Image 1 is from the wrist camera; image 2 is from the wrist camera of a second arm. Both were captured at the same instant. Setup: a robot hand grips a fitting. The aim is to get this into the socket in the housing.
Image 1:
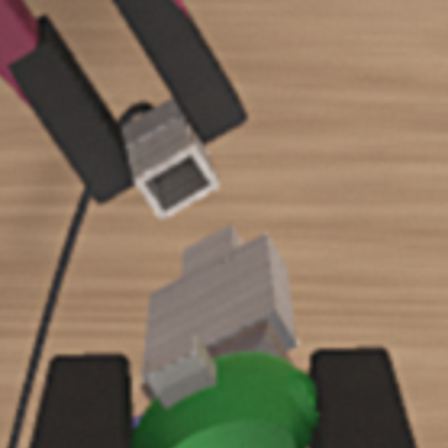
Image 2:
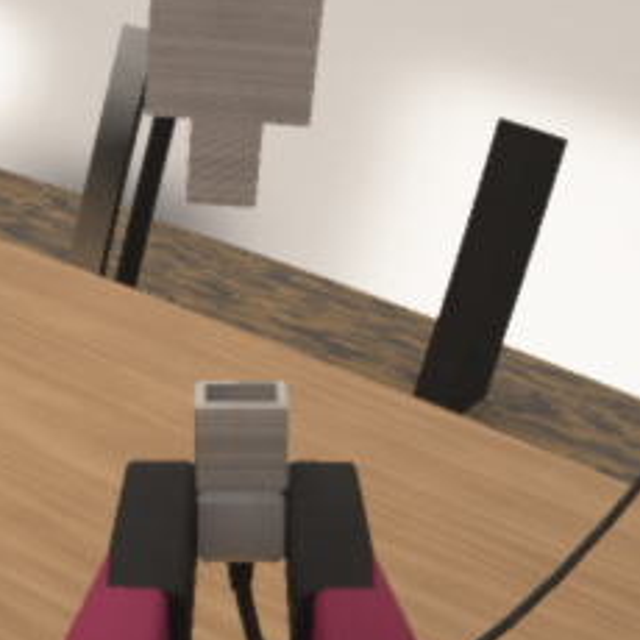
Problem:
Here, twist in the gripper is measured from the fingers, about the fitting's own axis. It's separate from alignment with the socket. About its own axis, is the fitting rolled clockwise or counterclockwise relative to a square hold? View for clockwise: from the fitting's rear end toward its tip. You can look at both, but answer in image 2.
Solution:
Counterclockwise
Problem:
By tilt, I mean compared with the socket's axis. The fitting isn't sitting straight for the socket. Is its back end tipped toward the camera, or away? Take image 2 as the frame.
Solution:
Toward
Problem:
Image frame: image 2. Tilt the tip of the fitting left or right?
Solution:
Right
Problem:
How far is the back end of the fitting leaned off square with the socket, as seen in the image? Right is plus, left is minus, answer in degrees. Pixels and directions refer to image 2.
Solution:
4.0°
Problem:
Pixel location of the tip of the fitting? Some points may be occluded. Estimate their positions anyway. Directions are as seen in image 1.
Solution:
(216, 251)
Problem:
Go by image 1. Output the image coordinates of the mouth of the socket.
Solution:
(177, 183)
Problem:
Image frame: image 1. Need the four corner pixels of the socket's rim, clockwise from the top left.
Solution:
(143, 182), (191, 154), (211, 184), (163, 212)
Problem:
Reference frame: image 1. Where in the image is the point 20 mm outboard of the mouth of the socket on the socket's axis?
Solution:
(195, 239)
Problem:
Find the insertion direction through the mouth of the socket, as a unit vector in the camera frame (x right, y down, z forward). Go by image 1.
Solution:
[-0.19, -0.57, 0.80]
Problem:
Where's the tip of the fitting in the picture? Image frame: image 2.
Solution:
(221, 197)
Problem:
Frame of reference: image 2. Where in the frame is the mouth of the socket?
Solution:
(241, 392)
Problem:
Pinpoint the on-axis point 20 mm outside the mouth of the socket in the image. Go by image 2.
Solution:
(242, 245)
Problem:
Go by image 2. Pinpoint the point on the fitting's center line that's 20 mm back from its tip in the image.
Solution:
(233, 43)
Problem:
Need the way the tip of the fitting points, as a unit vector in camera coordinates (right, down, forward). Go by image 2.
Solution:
[-0.09, 0.80, 0.59]
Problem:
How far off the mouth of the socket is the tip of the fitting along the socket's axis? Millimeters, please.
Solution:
26.2 mm
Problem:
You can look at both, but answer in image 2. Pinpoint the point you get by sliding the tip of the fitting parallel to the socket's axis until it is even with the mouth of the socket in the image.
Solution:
(221, 392)
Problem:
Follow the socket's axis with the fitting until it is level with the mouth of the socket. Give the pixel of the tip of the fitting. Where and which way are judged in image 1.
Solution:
(191, 176)
